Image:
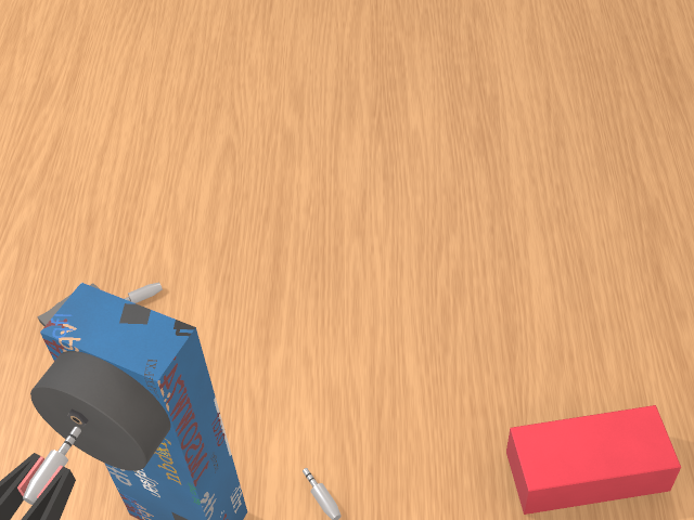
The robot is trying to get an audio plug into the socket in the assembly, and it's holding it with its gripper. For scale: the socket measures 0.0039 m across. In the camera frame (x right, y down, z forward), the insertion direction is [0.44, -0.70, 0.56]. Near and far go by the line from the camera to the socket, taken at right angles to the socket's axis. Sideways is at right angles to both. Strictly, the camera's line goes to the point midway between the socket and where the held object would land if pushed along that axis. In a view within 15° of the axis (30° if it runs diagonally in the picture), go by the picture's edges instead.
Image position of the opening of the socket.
[76, 420]
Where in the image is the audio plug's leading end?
[78, 428]
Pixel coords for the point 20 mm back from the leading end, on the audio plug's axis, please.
[51, 468]
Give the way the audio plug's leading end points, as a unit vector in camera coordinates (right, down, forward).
[0.40, -0.72, 0.57]
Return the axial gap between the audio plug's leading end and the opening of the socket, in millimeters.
2.6
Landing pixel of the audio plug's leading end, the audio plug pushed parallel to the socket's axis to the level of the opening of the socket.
[82, 423]
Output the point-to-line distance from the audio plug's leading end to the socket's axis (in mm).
3.0
